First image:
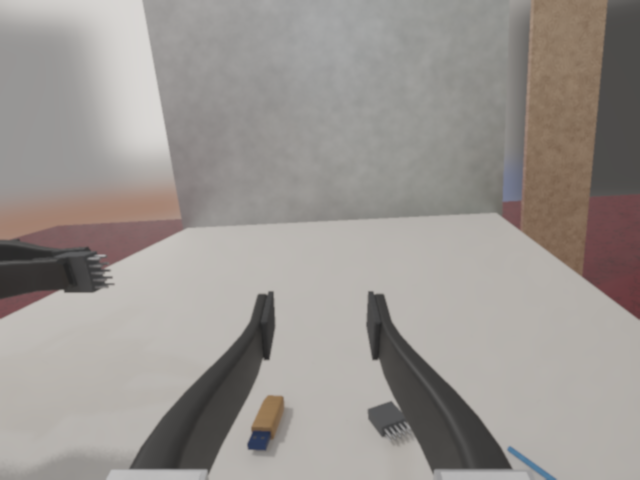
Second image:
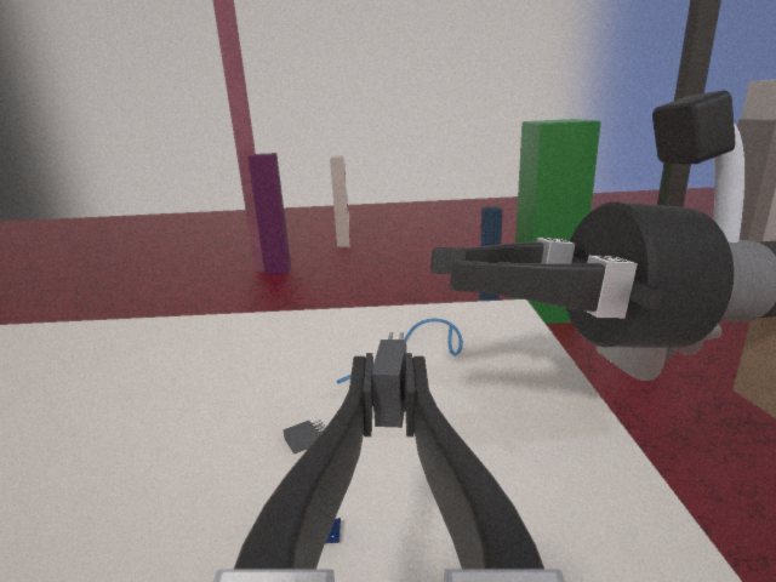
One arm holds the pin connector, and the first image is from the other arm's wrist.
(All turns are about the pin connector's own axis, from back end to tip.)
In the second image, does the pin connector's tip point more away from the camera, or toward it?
Away

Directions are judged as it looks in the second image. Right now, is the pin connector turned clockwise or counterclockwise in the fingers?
Counterclockwise

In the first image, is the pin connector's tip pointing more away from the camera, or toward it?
Toward
